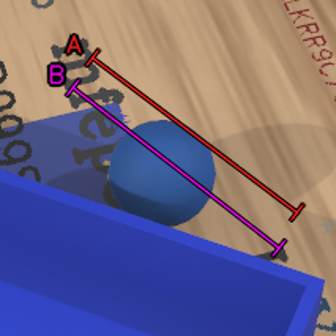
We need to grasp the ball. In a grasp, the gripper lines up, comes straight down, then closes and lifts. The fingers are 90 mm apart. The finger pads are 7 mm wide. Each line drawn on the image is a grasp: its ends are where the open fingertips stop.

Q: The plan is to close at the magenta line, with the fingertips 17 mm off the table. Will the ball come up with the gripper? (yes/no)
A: yes
